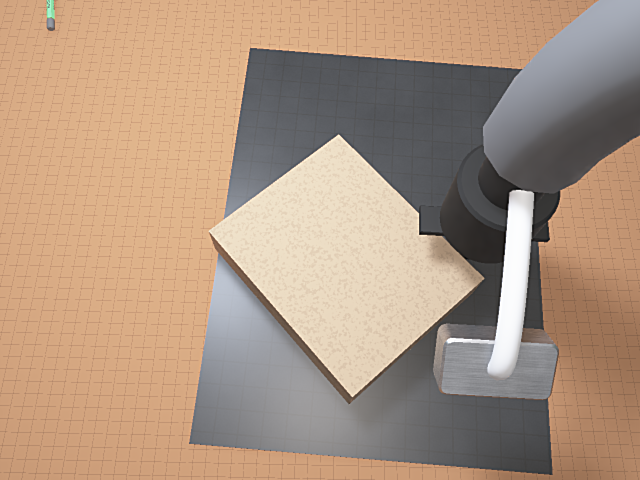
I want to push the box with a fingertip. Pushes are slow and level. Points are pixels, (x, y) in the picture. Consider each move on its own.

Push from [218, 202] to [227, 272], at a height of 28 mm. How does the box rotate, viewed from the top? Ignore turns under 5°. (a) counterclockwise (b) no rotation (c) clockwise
a

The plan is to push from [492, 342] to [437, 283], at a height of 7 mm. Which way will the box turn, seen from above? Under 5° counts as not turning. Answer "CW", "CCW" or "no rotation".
CCW

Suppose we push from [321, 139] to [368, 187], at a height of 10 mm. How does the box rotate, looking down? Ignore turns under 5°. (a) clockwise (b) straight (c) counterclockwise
a

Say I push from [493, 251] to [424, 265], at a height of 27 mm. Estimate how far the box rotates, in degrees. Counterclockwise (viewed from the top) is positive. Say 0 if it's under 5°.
-10

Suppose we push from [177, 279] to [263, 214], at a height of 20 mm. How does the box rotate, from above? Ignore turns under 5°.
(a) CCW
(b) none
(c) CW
c

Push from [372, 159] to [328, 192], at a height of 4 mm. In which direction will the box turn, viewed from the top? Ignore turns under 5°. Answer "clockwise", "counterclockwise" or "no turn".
counterclockwise

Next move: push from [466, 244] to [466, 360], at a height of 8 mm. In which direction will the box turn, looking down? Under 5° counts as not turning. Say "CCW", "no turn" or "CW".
CW

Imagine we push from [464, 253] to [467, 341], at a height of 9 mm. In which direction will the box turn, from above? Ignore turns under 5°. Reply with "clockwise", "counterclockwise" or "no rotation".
clockwise
